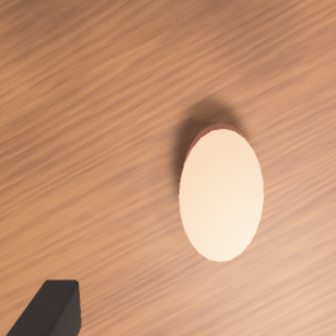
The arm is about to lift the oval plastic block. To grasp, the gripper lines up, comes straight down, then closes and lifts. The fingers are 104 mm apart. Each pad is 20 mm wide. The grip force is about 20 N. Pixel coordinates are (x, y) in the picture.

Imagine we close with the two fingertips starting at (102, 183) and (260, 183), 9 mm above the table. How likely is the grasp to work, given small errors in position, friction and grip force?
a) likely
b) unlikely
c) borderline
c
